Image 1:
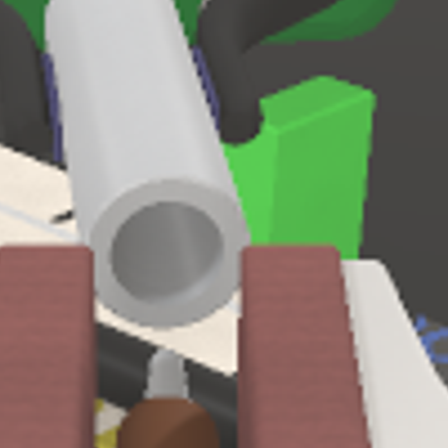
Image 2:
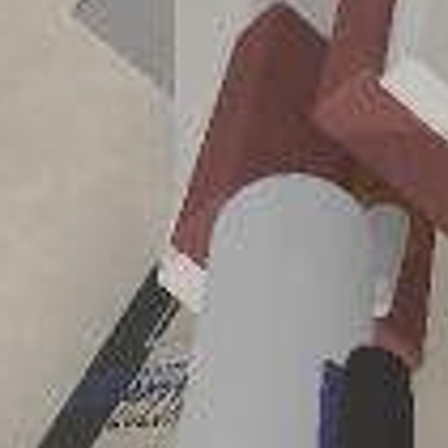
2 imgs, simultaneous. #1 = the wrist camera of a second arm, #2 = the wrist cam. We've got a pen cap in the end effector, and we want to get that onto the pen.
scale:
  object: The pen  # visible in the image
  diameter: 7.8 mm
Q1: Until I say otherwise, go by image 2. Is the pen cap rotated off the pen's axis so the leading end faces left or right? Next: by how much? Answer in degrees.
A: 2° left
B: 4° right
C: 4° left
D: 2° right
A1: C
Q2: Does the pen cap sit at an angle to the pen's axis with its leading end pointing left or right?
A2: left
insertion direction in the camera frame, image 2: [0.06, -0.42, 0.90]
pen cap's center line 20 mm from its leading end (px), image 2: (279, 401)
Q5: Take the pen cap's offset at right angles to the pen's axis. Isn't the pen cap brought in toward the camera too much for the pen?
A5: Yes
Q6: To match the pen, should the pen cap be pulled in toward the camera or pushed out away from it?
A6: Pushed out
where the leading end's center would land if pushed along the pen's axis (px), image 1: (167, 258)
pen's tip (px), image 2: (375, 304)
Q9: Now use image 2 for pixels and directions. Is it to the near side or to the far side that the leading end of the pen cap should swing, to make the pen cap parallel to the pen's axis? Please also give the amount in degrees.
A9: near side, 5°
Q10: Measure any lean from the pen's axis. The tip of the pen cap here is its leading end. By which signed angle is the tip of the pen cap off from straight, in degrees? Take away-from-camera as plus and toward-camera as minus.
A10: +5°
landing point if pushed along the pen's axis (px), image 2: (294, 238)
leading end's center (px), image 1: (167, 254)
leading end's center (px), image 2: (293, 244)
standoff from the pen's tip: 0.7 mm
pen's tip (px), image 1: (167, 363)
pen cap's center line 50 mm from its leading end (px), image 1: (110, 24)
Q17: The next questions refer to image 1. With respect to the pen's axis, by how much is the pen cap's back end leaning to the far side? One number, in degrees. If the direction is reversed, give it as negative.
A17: 1
